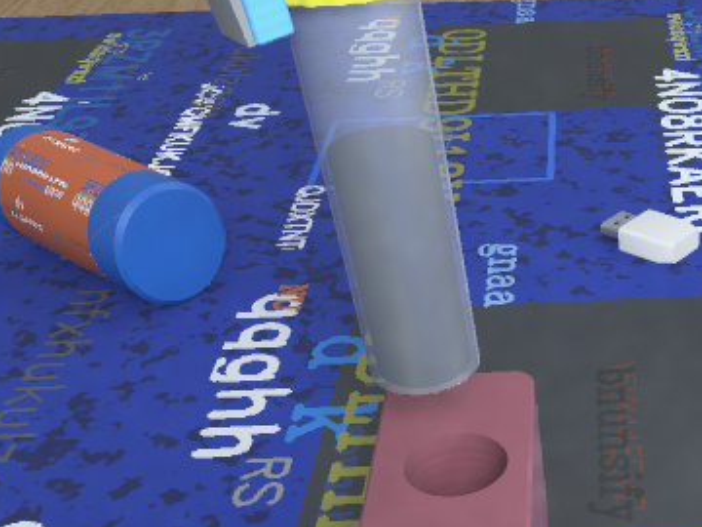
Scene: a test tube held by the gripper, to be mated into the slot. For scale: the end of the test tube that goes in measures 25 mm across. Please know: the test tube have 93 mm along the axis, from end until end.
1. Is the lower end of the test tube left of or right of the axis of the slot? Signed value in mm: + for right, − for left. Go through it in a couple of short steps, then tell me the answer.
Lower end at (426, 368), slot at (455, 463)
Gap along the axis ≈ 27.3 mm
Pushed straight in, it lands at (443, 463)
Its miss has a component of 12.0 px left
Scale that way ≈ 4.1 px/mm
Offset = 12.0 / 4.1 = 2.9 mm
Answer: -2.9

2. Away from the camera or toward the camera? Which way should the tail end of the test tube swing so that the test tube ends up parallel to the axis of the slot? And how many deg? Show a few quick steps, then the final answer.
Lower end at (426, 368)
50 mm back along its center line: (382, 152)
If it were straight, that would be at (387, 154)
The difference has a component of 2.8 px away from the camera
At about 2.0 px/mm, that's 2.8 / 2.0 = 1.4 mm
Its tail end leans asin(1.4 / 50) = 2° that way, so its lower end points toward the camera
Answer: toward, 2°

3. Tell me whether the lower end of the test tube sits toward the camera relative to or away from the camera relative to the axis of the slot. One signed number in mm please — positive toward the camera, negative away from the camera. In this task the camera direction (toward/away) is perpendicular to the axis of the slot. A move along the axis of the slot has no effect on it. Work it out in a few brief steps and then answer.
Lower end at (426, 368), slot at (455, 463)
Gap along the axis ≈ 27.3 mm
Pushed straight in, it lands at (443, 463)
Its miss has a component of 2.3 px away from the camera
Scale that way ≈ 2.44 px/mm
Offset = 2.3 / 2.44 = 0.9 mm
Answer: -0.9

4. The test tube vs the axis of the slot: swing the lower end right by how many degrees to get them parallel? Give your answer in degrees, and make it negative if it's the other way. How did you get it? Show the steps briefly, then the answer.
Lower end at (426, 368)
50 mm back along its center line: (382, 152)
If it were straight, that would be at (387, 154)
The difference has a component of 5.3 px left
At about 5.09 px/mm, that's 5.3 / 5.09 = 1.0 mm
Its tail end leans asin(1.0 / 50) = 1° that way, so its lower end points right
Answer: -1
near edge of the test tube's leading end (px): (430, 394)
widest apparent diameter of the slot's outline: 105 px
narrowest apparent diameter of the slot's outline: 62 px
